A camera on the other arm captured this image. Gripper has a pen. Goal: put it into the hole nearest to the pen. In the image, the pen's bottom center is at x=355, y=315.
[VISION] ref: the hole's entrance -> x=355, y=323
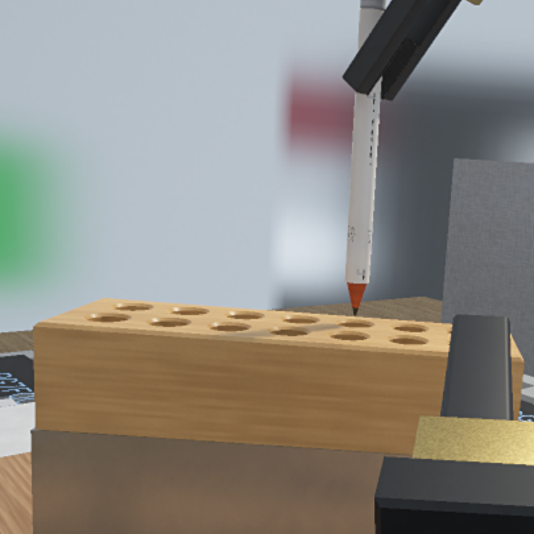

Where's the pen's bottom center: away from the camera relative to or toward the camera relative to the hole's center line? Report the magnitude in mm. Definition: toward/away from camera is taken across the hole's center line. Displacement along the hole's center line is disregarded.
Hard to tell from this view: somewhere between 4.0 mm toward and 8.0 mm away. A closer look or another angle would help.
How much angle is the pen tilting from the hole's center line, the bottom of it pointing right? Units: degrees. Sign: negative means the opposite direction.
0
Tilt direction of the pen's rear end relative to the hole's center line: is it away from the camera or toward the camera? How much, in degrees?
0 degrees
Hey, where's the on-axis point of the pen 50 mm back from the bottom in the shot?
x=361, y=196
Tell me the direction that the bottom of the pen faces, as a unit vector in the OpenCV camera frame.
[-0.08, 0.98, 0.18]
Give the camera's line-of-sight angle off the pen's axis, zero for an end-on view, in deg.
78 degrees
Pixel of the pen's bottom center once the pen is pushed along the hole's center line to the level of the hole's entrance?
x=354, y=323
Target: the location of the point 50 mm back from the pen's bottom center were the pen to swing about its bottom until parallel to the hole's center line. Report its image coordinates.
x=362, y=196
